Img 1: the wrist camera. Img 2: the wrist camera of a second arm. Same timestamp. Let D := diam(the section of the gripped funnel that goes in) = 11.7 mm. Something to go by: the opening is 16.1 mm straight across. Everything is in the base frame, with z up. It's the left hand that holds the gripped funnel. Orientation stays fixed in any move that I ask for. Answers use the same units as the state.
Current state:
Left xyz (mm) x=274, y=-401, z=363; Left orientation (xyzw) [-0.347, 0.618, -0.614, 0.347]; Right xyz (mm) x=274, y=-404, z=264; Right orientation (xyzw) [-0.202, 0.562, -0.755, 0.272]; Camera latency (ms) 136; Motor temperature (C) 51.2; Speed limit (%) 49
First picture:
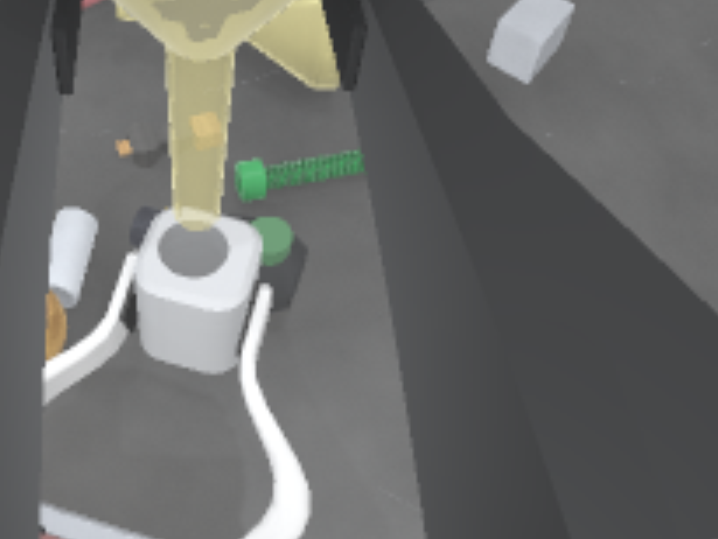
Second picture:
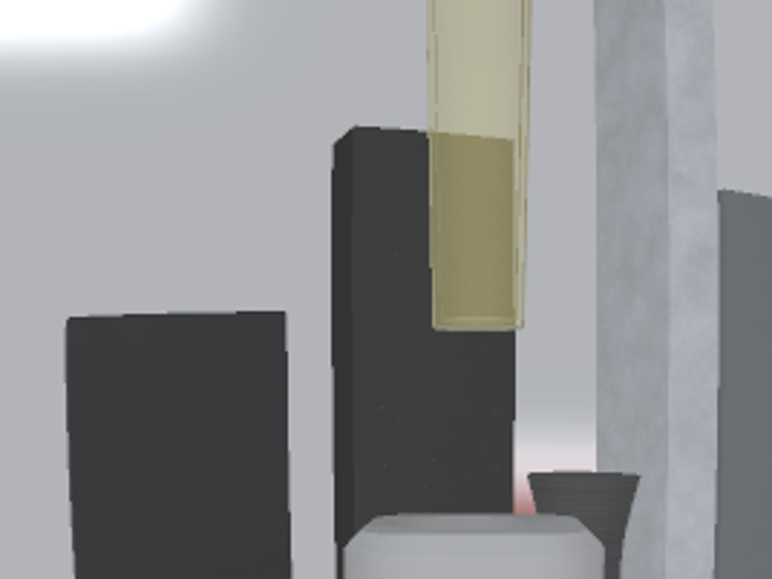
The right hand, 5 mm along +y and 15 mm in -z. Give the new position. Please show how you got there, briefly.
Now at x=274, y=-404, z=264
Move by x=0, y=5, z=-15
x: 274 + 0 = 274
y: -404 + 5 = -399
z: 264 - 15 = 249
Answer: x=274, y=-399, z=249
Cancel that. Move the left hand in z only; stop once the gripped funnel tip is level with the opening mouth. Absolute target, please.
x=274, y=-401, z=342
